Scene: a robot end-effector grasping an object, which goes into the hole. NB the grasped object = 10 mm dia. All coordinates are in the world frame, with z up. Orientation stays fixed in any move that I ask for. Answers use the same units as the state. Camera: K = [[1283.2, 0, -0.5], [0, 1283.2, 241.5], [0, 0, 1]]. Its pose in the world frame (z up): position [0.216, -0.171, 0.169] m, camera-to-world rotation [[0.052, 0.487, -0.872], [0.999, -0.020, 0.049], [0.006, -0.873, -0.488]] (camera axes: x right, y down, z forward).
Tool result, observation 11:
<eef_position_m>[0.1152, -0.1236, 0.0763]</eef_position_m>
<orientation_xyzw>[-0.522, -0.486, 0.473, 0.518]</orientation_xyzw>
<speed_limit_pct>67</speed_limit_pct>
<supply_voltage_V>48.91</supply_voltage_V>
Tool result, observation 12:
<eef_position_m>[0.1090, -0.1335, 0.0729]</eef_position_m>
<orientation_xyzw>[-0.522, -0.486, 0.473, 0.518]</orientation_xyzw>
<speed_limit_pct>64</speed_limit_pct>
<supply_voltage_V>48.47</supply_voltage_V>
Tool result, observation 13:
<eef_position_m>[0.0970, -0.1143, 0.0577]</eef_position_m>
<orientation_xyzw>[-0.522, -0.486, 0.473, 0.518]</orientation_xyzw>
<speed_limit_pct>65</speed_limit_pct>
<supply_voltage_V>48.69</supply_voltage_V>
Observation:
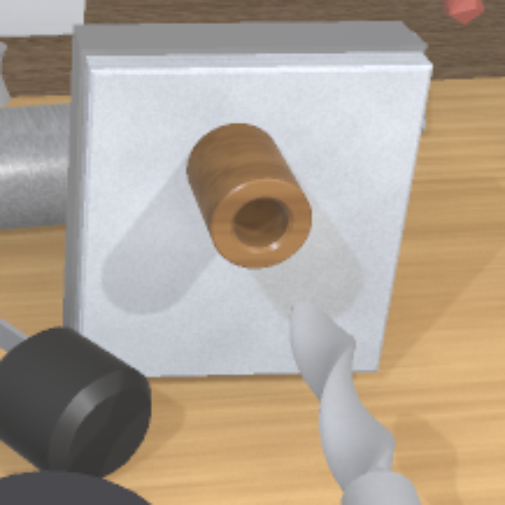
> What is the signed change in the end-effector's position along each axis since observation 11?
[-0.0182, 0.0093, -0.0186]
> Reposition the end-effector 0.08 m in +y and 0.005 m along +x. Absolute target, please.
[0.1020, -0.0343, 0.0577]
